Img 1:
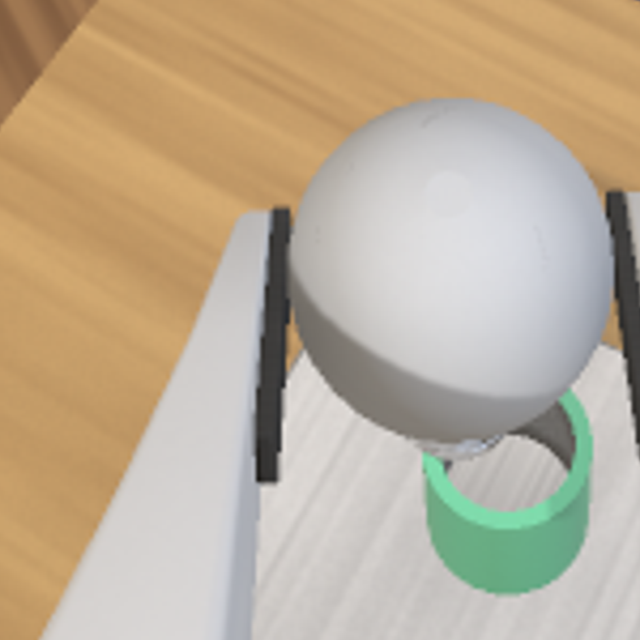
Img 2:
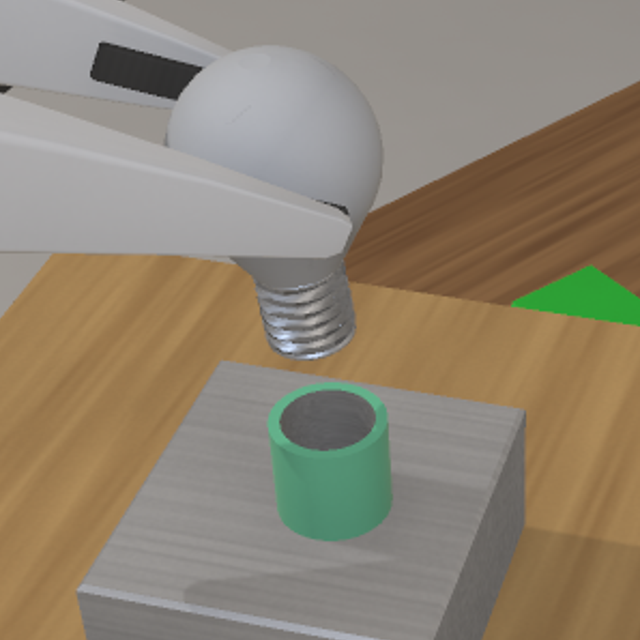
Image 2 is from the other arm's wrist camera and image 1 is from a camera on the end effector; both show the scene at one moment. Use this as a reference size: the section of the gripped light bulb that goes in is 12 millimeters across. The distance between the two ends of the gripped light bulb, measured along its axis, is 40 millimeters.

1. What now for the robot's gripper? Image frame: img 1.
Tilt the gripped light bulb's top 5° away from the camera, pivoting on its leading end. Move the gripped light bulb 4.5 mm right and 0.5 mm away from the camera. Then push it straight in.
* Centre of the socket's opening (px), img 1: x=507, y=442
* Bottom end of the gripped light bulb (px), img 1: x=455, y=394
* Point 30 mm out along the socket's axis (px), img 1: x=505, y=278
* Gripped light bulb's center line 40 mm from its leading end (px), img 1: x=448, y=194
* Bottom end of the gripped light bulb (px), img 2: x=312, y=334
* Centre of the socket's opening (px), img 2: x=327, y=419
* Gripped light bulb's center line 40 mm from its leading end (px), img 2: x=254, y=61
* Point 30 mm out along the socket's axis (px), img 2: x=311, y=227
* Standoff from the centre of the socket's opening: 10.8 mm
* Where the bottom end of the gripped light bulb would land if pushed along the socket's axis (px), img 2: x=318, y=399
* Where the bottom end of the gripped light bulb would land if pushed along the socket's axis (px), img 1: x=457, y=449
